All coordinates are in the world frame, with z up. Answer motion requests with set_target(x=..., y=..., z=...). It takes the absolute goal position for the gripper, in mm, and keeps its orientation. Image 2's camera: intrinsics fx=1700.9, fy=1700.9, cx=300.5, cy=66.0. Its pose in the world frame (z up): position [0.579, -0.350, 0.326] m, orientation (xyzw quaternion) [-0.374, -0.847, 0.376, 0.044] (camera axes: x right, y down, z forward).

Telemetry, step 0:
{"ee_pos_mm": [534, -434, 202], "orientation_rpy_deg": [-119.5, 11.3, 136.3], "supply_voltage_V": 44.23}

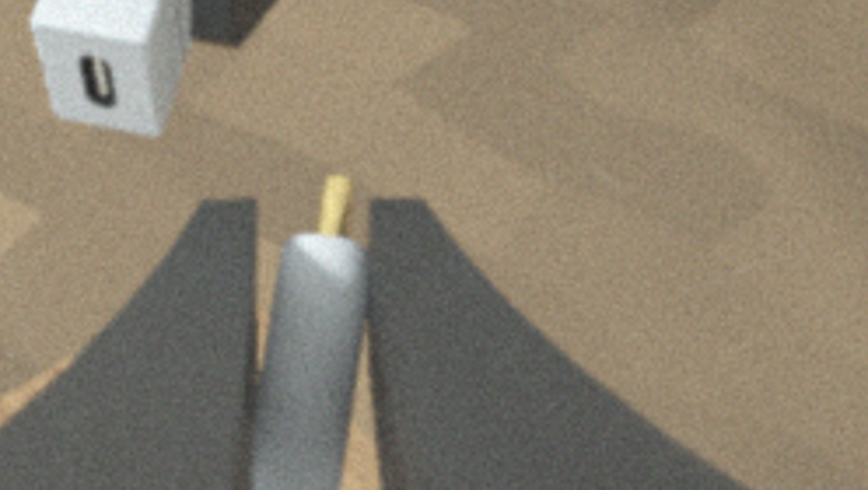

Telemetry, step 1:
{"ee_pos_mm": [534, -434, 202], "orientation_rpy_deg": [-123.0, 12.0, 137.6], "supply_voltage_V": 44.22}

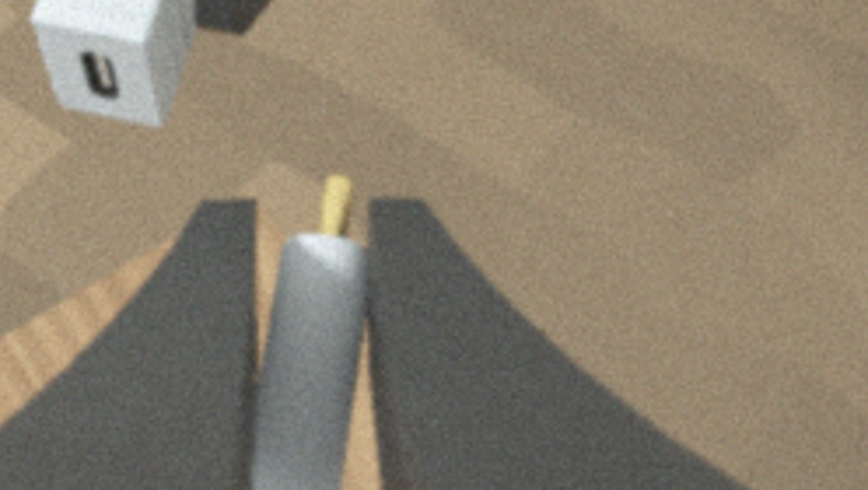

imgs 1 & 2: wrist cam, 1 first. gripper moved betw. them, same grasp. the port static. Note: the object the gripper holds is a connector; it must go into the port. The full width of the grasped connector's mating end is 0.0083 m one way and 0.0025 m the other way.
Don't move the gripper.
set_target(x=534, y=-434, z=202)
